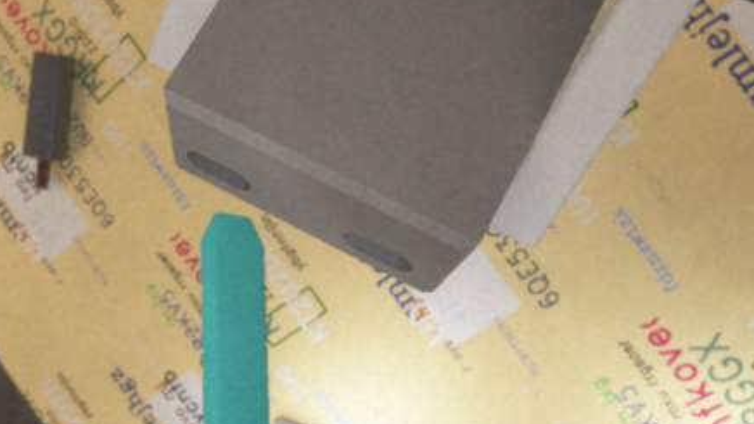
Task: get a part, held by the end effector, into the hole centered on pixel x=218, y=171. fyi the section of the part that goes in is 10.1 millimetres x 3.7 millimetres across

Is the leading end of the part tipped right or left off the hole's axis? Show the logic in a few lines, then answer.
Leading end at [232, 216]
20 mm back along its center line: [235, 353]
If it were straight, that would be at [162, 334]
The difference has a component of 71.9 px right
At about 7.18 px/mm, that's 71.9 / 7.18 = 10.0 mm
Its rear end leans asin(10.0 / 20) = 30° that way, so its leading end points left
Final answer: left

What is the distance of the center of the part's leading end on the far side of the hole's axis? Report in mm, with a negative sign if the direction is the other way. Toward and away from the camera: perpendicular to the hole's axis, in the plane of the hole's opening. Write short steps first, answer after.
Leading end at [232, 216], hole at [218, 171]
Gap along the axis ≈ 15.6 mm
Pushed straight in, it lands at [283, 130]
Its miss has a component of 67.8 px toward the camera
Scale that way ≈ 2.45 px/mm
Offset = 67.8 / 2.45 = 27.7 mm
Final answer: -27.7

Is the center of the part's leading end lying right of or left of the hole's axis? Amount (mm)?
right, 5.7 mm

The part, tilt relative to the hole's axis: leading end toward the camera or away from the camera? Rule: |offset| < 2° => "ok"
away

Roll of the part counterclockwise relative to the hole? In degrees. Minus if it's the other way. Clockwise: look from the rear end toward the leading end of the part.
-32
